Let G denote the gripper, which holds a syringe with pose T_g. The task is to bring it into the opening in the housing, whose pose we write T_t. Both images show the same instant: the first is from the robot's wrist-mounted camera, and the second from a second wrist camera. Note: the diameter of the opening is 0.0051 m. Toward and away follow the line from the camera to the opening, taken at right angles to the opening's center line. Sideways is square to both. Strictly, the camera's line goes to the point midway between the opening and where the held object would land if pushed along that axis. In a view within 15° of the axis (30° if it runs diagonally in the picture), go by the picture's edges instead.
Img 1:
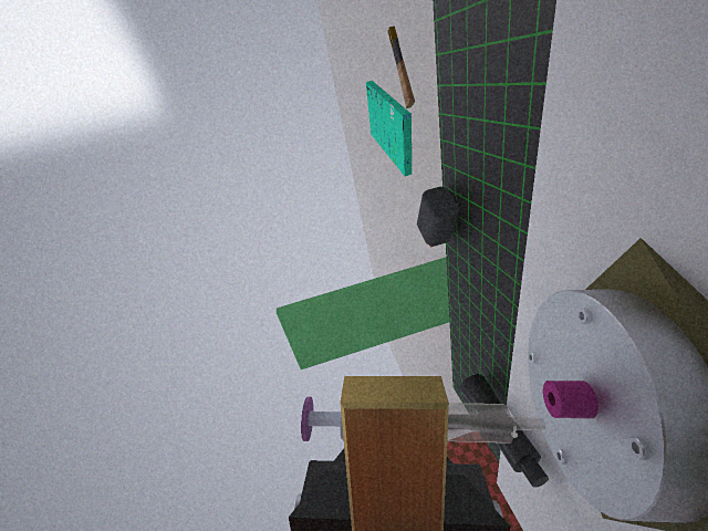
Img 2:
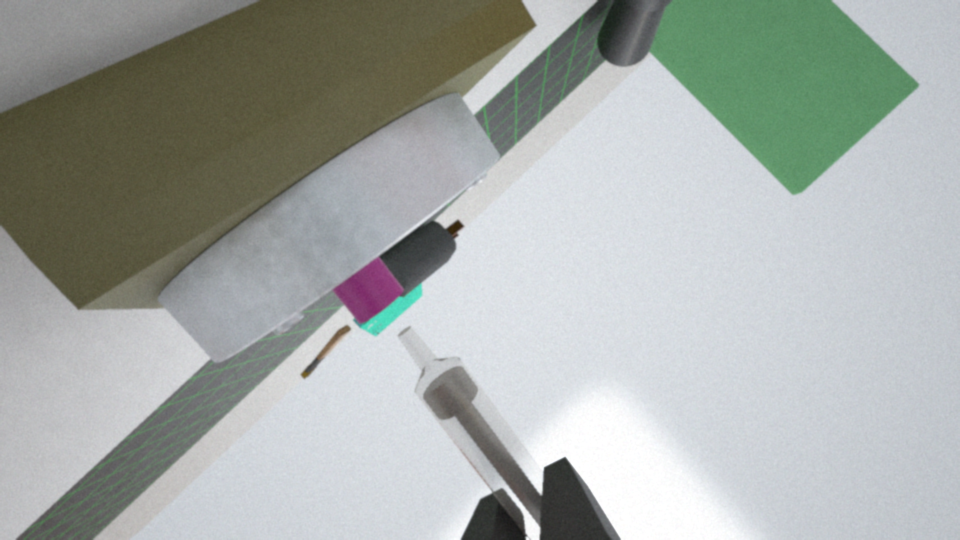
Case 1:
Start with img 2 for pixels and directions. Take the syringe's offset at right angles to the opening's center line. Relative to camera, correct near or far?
Far
